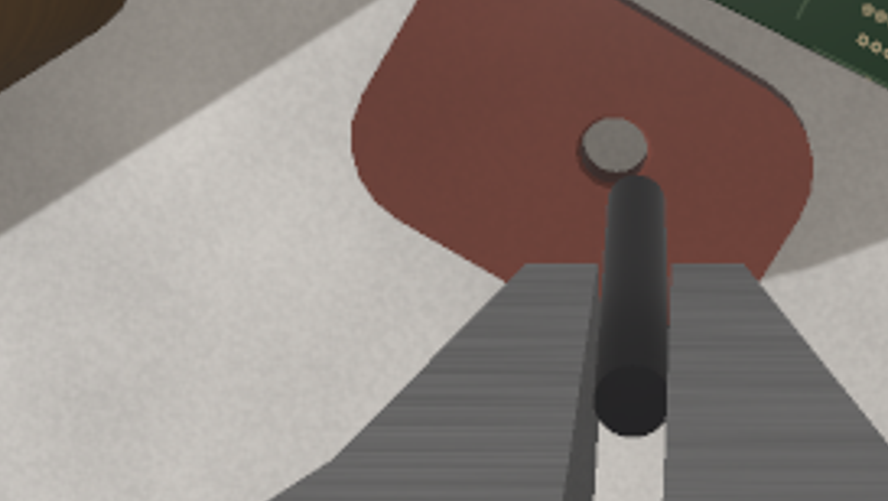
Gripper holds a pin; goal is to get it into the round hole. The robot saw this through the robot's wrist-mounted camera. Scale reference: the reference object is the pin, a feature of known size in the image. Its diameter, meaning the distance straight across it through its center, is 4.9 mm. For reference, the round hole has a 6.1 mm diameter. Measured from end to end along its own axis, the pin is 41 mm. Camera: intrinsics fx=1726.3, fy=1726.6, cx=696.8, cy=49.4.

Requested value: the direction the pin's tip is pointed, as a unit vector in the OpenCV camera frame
[-0.03, -0.22, 0.97]
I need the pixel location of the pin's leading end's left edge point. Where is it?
(607, 202)
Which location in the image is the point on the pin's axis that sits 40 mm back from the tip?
(632, 398)
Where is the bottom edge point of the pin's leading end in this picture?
(636, 229)
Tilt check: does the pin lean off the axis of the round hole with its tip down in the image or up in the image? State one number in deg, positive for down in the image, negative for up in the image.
-4
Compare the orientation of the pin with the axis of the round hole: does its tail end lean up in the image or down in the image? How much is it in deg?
Down, 4°
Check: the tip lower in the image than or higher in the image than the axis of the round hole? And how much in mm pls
Lower, 2.1 mm
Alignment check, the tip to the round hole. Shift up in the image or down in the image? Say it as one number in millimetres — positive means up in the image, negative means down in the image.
2.1
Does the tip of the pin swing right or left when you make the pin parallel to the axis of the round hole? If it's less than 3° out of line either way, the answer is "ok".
ok
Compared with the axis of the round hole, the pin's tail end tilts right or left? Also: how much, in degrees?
Right, 1°
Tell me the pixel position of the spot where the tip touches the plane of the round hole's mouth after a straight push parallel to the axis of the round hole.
(640, 173)
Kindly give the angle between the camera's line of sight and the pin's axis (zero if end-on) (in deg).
18°
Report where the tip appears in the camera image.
(636, 202)
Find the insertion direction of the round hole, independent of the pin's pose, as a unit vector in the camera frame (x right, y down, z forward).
[0.00, -0.15, 0.99]
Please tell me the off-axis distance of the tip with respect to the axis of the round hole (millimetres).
3.2 mm
